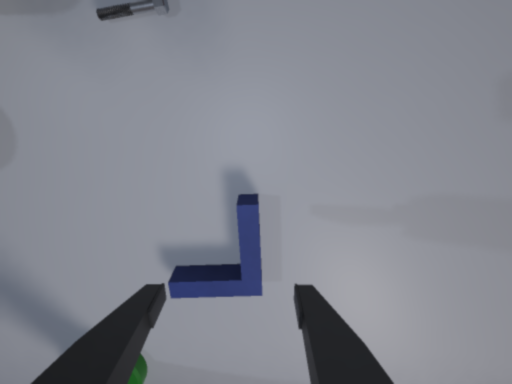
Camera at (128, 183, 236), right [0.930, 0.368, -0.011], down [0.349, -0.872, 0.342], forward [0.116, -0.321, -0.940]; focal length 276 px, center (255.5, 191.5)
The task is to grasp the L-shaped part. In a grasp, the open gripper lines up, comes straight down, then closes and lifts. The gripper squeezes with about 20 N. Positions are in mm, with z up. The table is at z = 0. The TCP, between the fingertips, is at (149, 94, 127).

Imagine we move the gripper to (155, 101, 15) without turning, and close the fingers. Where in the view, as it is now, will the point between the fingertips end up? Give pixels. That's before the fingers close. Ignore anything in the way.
(252, 198)

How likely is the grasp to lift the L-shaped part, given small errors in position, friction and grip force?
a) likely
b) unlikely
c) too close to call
a

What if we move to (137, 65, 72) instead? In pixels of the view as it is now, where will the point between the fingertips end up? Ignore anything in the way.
(207, 263)

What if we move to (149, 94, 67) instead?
(238, 231)
